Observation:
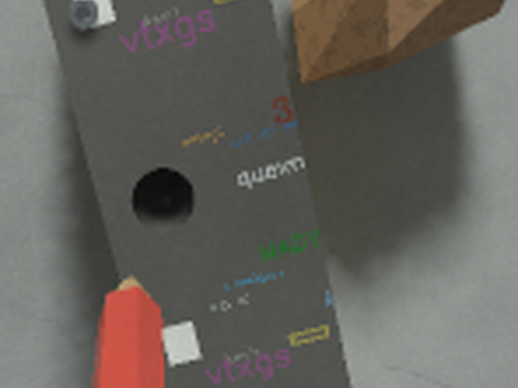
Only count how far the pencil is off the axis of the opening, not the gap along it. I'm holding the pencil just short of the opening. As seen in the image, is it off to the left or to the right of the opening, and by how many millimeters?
To the left, 5 mm
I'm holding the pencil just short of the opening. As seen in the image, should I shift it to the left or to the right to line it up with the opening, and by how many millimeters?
To the right, 5 mm
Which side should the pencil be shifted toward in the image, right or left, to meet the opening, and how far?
Right, 5 mm
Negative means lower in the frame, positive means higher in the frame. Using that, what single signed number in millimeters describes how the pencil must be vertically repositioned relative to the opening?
+9 mm
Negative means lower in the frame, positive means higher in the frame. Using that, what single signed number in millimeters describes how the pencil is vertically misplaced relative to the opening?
-9 mm
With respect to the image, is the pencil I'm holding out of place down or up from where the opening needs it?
down
